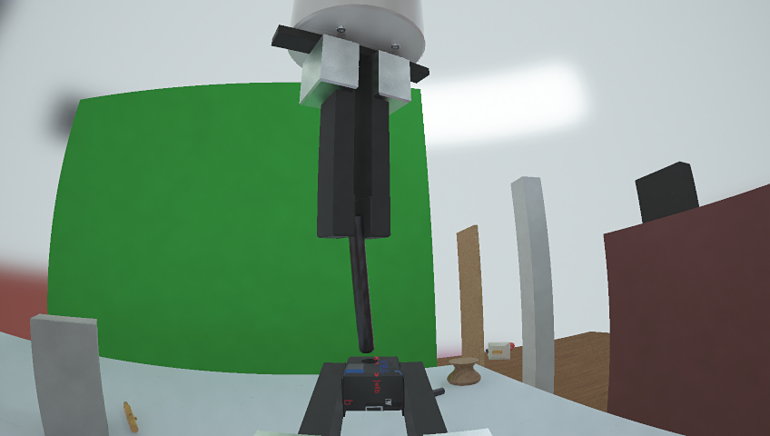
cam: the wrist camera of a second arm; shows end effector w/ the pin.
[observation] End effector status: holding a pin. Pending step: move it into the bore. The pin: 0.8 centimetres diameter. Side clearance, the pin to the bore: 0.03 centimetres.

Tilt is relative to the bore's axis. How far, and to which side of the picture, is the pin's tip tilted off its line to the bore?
4° to the right
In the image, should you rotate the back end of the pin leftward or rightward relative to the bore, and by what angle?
Rightward, 4°
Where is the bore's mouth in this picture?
(369, 361)
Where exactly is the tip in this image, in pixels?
(367, 351)
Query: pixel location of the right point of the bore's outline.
(378, 361)
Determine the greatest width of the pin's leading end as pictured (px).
10
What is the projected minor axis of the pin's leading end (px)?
3
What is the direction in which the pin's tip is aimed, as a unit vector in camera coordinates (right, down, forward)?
[0.08, 0.99, -0.07]
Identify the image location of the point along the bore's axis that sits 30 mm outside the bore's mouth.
(368, 304)
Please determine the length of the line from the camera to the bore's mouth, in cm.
18.0 cm
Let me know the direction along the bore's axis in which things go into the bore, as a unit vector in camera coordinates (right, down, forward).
[0.01, 0.99, -0.11]
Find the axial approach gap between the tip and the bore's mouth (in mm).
5.1
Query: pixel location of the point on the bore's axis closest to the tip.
(369, 351)
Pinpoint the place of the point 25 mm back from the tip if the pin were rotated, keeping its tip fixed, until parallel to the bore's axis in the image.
(366, 304)
